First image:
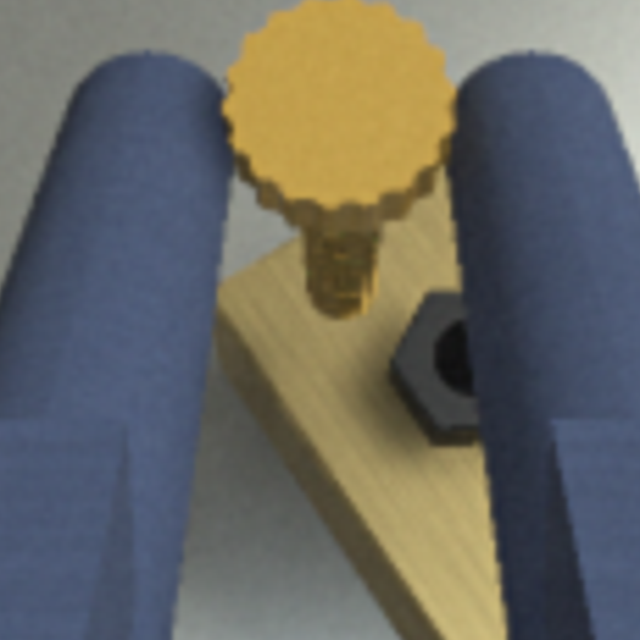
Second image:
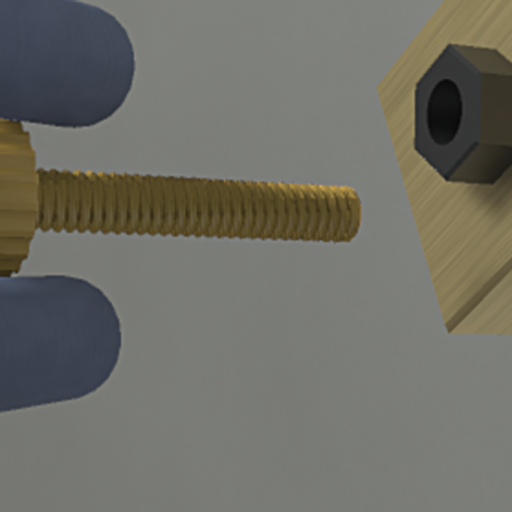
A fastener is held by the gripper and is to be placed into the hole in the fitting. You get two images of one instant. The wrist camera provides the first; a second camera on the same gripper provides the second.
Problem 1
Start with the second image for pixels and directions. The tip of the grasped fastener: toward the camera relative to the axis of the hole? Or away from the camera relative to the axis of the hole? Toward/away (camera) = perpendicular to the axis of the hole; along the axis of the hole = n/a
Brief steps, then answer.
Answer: The second image: leading end at (348, 214), hole at (444, 112)
The first image: leading end at (342, 286), hole at (473, 357)
Let g be the gap along the axis, d the offset away from the second image's camera, and s the offset downward in the second image
s ≈ 11.3 mm
In the second image it looks 8.9 mm out along the axis: 0.85 g + 0.53 d - 0.02 s = 8.9
In the first image it looks 3.0 mm out along the axis: 0.26 g + 0.94 d - 0.21 s = 3.0
Solving: g = 8.7 mm, d = 3.3 mm
Answer: away
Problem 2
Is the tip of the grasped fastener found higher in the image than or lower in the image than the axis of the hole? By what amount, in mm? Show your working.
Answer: Leading end at (348, 214), hole at (444, 112)
Gap along the axis ≈ 8.6 mm
Pushed straight in, it lands at (420, 218)
Its miss has a component of 107.7 px down in the image
Scale that way ≈ 9.55 px/mm
Offset = 107.7 / 9.55 = 11.3 mm
Answer: lower, 11.3 mm
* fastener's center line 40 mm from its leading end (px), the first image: (339, 105)
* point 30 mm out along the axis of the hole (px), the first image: (500, 250)
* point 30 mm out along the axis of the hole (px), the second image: (173, 86)
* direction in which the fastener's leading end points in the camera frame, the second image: [0.80, 0.03, 0.60]
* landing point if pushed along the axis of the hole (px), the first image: (342, 315)
